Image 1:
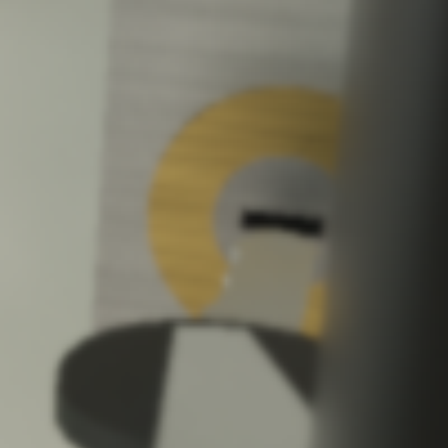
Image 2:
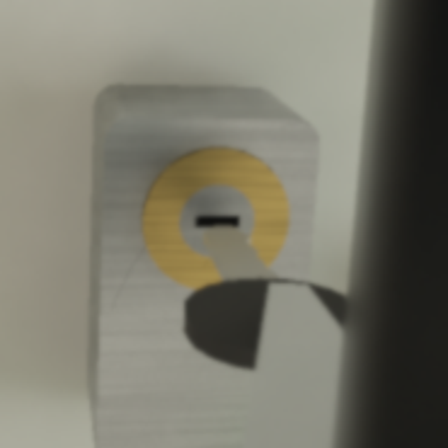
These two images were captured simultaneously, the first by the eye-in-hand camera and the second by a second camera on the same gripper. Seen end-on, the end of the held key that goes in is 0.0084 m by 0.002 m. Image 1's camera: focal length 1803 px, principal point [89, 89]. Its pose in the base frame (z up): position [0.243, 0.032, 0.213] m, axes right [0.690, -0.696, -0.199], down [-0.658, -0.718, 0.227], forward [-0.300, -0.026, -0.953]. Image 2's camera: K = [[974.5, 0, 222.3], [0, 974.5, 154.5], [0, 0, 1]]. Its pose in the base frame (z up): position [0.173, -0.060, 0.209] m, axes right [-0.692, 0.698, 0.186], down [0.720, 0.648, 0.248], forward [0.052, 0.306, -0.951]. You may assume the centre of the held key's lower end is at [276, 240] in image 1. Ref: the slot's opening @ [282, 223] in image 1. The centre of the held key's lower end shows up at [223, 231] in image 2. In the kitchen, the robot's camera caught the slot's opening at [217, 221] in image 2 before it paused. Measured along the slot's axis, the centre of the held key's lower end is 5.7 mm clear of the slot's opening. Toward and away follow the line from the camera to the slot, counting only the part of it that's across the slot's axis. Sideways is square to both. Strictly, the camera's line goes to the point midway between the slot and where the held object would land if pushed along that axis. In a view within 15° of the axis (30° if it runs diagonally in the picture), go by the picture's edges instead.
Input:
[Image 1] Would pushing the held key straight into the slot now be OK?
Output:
Yes. It's lined up and straight, so push it straight in.
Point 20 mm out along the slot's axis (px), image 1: [261, 289]
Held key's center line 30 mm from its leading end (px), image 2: [259, 294]
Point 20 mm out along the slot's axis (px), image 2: [238, 258]
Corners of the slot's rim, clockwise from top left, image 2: [194, 216], [240, 215], [239, 226], [194, 227]
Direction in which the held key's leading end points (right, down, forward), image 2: [-0.19, -0.25, 0.95]
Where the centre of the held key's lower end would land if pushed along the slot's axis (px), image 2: [217, 221]
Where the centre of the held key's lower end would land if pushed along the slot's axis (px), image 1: [282, 223]
